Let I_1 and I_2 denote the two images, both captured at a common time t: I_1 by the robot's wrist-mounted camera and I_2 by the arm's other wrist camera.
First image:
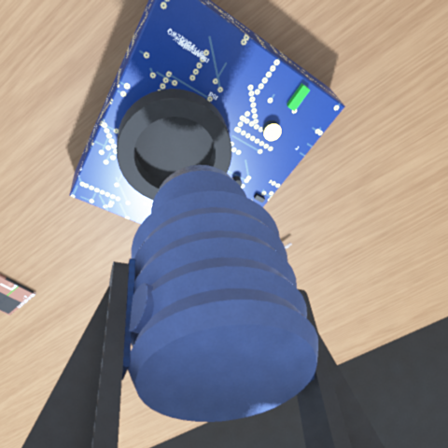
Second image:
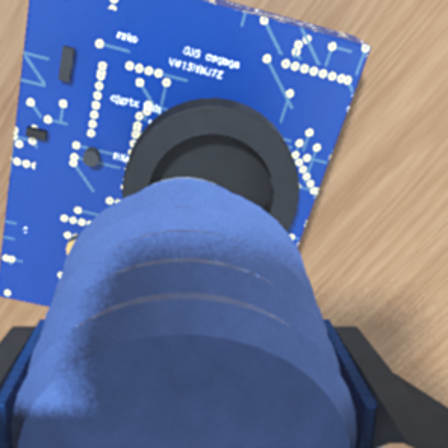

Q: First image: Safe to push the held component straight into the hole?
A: No. Shift the held component 0.007 m left and 0.003 m to the near side. Then slide it straight in.
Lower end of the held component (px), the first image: [198, 201]
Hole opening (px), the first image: [175, 157]
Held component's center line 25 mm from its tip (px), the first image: [205, 244]
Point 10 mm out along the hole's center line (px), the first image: [176, 169]
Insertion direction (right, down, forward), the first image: [-0.12, -0.71, 0.69]
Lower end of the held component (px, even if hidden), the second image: [184, 240]
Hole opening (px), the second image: [210, 197]
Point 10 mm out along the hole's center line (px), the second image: [212, 210]
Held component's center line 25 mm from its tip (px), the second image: [184, 292]
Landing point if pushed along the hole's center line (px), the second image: [184, 196]
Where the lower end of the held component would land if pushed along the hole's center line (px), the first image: [191, 161]
